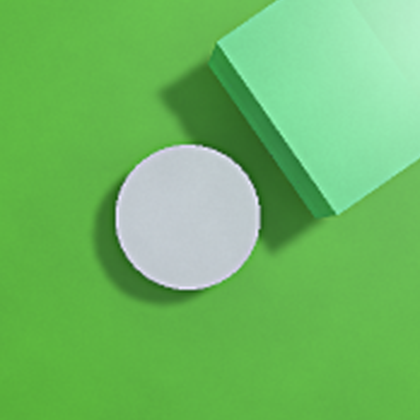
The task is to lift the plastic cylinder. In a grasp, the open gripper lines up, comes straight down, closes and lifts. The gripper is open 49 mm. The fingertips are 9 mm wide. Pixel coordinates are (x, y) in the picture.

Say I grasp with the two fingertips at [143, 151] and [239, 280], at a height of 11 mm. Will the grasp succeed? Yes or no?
Yes
